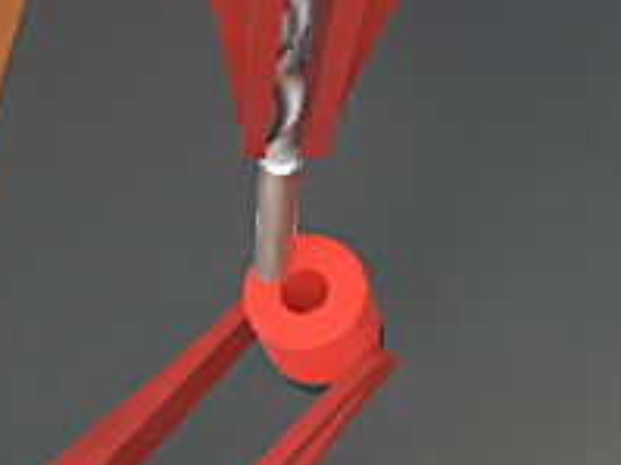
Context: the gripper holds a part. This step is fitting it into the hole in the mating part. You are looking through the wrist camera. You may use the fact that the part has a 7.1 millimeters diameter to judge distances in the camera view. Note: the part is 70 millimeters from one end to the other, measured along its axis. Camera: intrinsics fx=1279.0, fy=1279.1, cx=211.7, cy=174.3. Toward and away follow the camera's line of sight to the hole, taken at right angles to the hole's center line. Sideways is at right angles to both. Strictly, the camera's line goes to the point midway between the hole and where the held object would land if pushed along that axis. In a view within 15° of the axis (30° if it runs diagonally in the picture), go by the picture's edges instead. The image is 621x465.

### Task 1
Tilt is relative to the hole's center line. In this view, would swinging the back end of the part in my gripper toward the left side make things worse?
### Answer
No
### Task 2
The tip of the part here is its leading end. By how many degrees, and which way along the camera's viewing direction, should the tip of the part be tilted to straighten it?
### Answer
5.5° away from the camera
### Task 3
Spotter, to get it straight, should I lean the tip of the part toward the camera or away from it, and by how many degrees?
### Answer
Away from the camera, 5.5°
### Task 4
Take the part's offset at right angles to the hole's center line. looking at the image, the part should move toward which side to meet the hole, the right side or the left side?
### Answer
the right side
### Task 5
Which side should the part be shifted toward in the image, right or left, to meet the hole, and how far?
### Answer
Right, 3.7 mm
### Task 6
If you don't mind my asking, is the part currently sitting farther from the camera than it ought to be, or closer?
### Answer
farther
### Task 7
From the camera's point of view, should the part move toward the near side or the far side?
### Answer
Toward the near side.
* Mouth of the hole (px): (303, 289)
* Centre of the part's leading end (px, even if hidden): (273, 271)
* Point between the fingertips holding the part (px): (281, 140)
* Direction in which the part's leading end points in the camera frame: [-0.01, 0.67, 0.74]
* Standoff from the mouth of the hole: 8.3 mm
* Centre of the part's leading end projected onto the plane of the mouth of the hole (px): (282, 290)
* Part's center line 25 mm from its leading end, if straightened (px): (241, 206)
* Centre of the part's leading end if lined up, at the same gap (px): (294, 270)
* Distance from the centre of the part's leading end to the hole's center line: 4.1 mm
